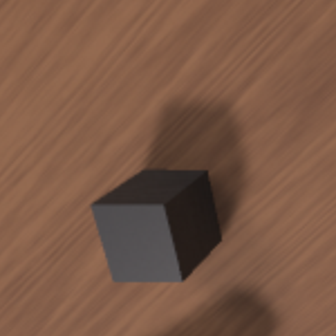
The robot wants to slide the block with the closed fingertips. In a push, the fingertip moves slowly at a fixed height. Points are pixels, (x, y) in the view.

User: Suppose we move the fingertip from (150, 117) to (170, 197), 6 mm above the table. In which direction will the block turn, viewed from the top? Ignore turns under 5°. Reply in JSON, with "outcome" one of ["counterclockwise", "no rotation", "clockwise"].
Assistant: {"outcome": "no rotation"}
